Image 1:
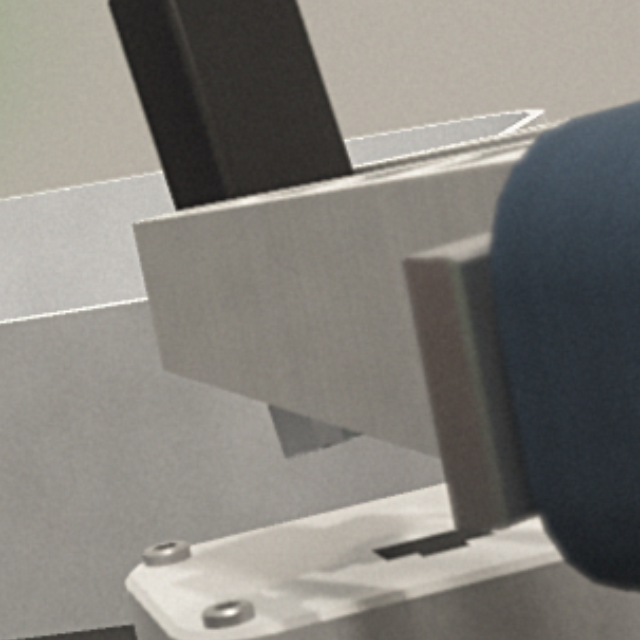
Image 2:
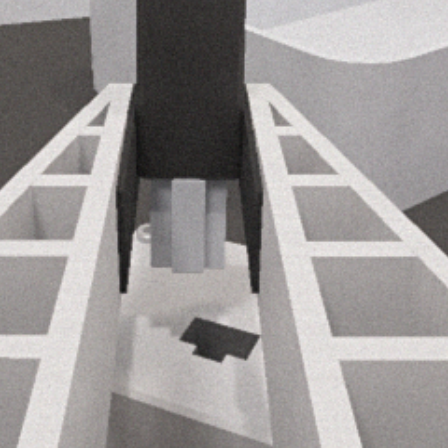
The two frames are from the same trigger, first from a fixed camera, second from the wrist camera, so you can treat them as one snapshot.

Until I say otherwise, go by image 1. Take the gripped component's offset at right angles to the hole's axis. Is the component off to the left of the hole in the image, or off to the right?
It's off to the left.

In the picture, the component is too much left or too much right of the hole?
Too much left

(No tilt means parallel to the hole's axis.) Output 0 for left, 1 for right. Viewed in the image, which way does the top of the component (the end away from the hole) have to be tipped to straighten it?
1

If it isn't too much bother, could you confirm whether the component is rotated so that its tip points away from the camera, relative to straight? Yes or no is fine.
No

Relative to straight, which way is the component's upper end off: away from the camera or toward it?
Its upper end is off away from the camera.

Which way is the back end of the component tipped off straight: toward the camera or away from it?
The back end is tipped away from the camera.
